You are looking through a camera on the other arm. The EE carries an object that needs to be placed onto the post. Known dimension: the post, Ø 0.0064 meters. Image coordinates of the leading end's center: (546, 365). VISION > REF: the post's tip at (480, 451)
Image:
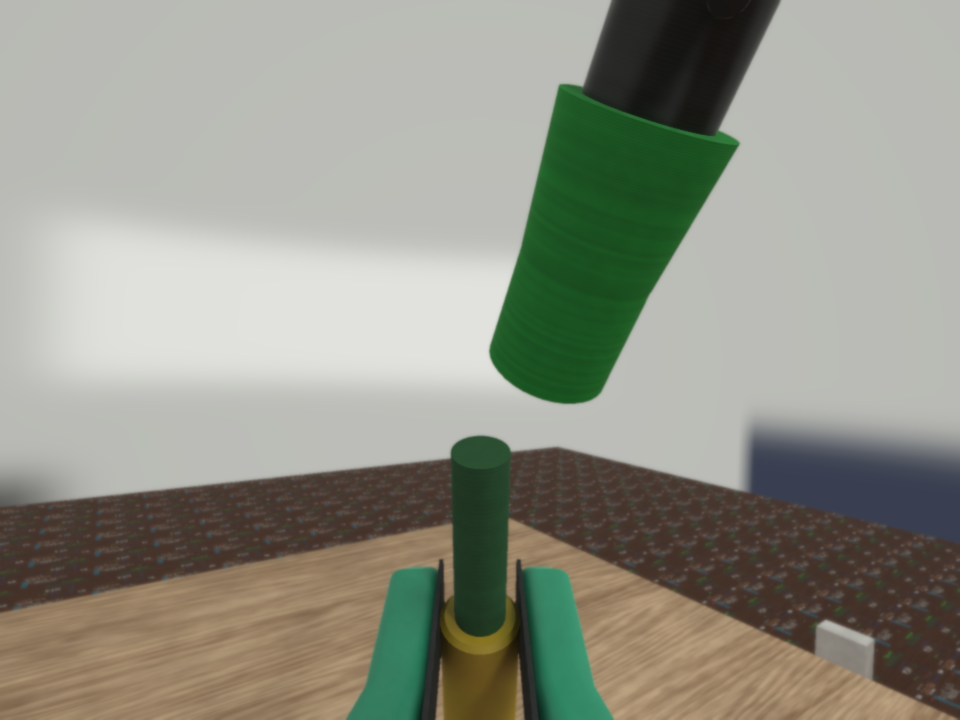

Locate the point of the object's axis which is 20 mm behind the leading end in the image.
(602, 225)
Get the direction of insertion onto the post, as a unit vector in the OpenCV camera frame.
[0.00, 0.92, 0.39]
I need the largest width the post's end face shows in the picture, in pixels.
60
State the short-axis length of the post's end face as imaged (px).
33
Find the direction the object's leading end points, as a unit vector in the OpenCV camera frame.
[-0.24, 0.79, 0.56]
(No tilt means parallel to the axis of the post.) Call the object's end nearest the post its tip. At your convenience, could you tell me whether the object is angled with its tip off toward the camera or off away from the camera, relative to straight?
Away
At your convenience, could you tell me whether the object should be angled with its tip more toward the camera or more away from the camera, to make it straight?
Toward
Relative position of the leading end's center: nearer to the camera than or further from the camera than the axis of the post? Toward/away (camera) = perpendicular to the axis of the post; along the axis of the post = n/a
further
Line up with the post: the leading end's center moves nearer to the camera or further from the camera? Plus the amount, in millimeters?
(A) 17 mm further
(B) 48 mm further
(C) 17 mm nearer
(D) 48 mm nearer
C
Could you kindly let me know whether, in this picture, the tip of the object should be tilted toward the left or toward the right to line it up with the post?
The tip should be tilted toward the right.
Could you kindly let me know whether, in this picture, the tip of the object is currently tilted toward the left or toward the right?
The tip is tilted toward the left.
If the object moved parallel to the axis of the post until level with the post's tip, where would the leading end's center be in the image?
(545, 382)
